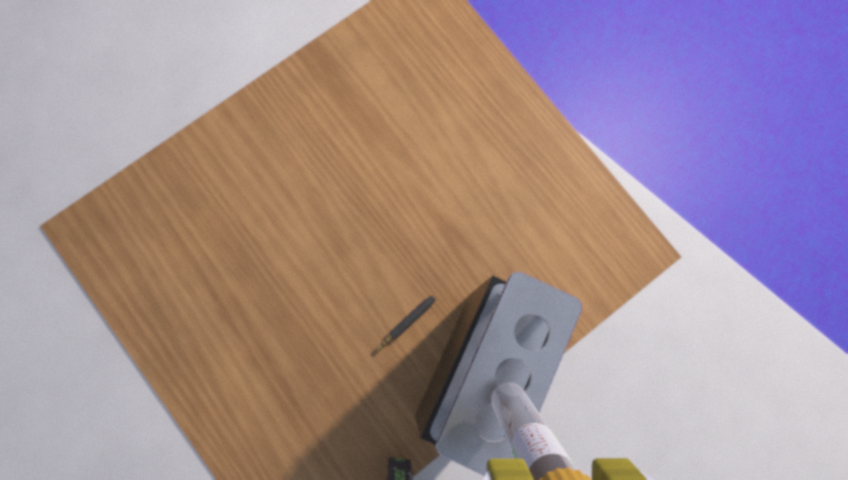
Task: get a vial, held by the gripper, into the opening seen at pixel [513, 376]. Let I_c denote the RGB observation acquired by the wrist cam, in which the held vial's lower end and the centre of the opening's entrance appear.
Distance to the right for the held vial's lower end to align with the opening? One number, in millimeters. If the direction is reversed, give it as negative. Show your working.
Leading end at (508,399), opening at (513,376)
Gap along the axis ≈ 13.0 mm
Pushed straight in, it lands at (503,397)
Its miss has a component of 10.6 px to the left
Scale that way ≈ 2.28 px/mm
Offset = 10.6 / 2.28 = 4.6 mm
=> 4.6

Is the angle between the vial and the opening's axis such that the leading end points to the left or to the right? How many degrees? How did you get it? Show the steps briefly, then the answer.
Leading end at (508,399)
50 mm back along its center line: (530,438)
If it were straight, that would be at (533,409)
The difference has a component of 3.7 px to the left
At about 2.95 px/mm, that's 3.7 / 2.95 = 1.3 mm
Its back end leans asin(1.3 / 50) = 1° that way, so its leading end points to the right
=> right, 1 degree

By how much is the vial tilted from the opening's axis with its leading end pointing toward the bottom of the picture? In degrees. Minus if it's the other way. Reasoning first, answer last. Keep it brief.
Leading end at (508,399)
50 mm back along its center line: (530,438)
If it were straight, that would be at (533,409)
The difference has a component of 29.3 px toward the bottom of the picture
At about 3.07 px/mm, that's 29.3 / 3.07 = 9.5 mm
Its back end leans asin(9.5 / 50) = 11° that way, so its leading end points toward the top of the picture
=> -11

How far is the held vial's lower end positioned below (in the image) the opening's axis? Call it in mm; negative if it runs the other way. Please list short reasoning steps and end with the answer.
Leading end at (508,399), opening at (513,376)
Gap along the axis ≈ 13.0 mm
Pushed straight in, it lands at (503,397)
Its miss has a component of 20.2 px toward the bottom of the picture
Scale that way ≈ 2.35 px/mm
Offset = 20.2 / 2.35 = 8.6 mm
=> 8.6

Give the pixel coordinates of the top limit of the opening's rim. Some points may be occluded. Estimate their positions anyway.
(513,357)

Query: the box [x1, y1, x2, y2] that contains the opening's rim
[494, 357, 532, 396]

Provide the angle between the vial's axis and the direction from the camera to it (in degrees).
17 degrees

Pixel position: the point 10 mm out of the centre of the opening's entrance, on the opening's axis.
(517,377)

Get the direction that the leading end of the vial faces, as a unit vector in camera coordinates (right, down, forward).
[-0.01, -0.02, 1.00]

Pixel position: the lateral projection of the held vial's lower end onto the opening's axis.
(519,377)
